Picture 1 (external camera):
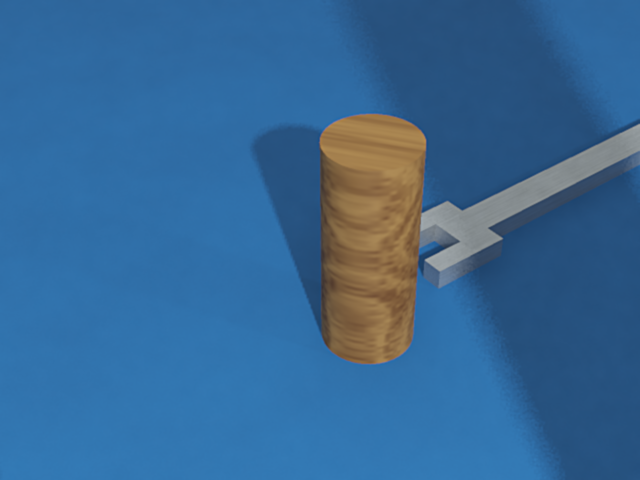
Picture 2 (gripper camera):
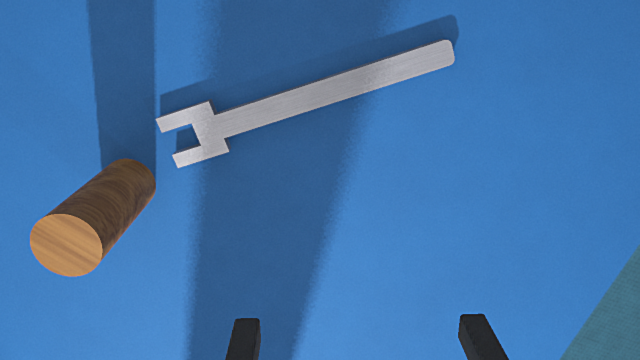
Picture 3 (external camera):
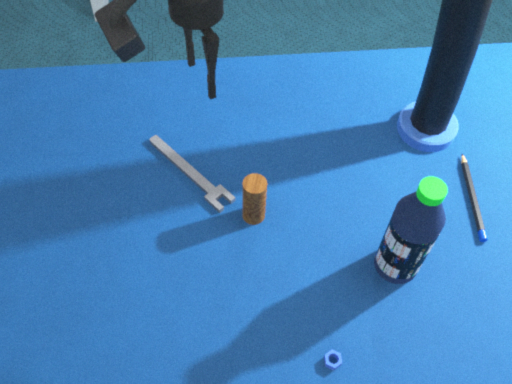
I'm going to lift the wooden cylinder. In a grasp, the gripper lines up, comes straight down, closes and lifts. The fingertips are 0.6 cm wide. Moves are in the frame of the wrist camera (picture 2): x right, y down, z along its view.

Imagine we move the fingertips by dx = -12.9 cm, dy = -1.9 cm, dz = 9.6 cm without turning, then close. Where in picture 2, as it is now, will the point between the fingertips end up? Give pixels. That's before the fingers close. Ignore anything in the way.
(79, 225)

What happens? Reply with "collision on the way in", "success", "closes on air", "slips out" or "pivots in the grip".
success

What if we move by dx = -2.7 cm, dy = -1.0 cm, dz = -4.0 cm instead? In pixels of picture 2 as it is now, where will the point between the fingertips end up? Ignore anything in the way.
(242, 339)

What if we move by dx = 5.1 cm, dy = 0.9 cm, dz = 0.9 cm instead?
(527, 346)

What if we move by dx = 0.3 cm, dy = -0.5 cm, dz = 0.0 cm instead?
(371, 310)
